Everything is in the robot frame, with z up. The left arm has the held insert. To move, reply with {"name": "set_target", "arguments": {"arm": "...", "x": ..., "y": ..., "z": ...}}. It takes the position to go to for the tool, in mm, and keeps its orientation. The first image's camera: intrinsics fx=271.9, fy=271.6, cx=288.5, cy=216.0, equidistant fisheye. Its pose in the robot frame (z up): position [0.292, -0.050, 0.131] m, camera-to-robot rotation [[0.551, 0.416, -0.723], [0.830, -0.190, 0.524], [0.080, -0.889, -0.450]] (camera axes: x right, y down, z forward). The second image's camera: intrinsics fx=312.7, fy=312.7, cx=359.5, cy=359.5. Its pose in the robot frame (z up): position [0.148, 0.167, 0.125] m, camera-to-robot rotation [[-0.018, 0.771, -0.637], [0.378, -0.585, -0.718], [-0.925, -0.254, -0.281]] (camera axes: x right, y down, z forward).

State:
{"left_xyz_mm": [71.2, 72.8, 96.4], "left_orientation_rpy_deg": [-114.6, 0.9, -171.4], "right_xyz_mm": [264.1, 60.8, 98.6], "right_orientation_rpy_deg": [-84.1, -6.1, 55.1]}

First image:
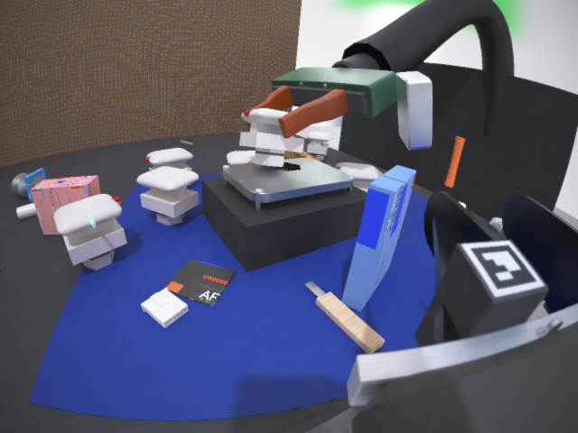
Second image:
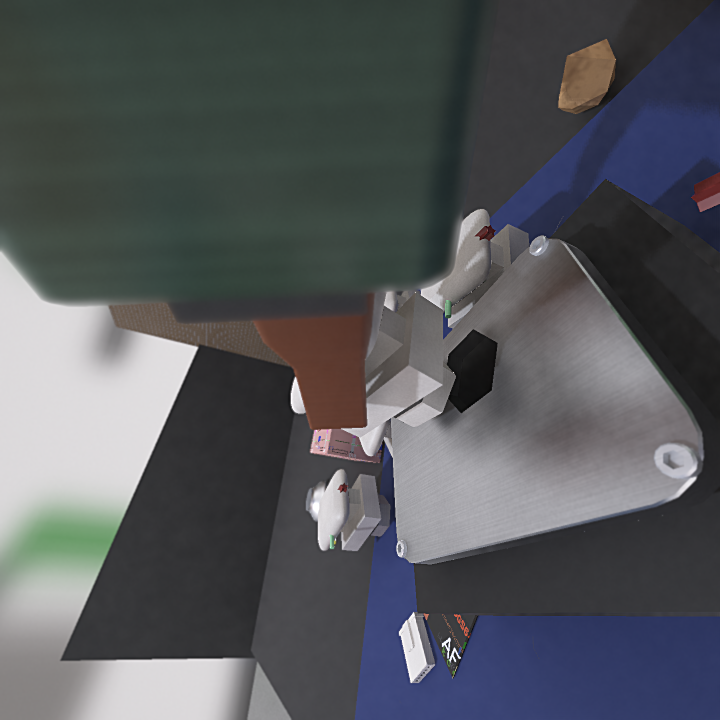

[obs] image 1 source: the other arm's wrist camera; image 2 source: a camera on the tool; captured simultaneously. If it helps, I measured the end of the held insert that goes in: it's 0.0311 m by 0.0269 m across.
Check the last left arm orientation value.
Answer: [-114.6, 0.9, -171.4]

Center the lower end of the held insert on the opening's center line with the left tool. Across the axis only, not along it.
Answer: {"name": "set_target", "arguments": {"arm": "left", "x": 72.3, "y": 92.6, "z": 96.4}}
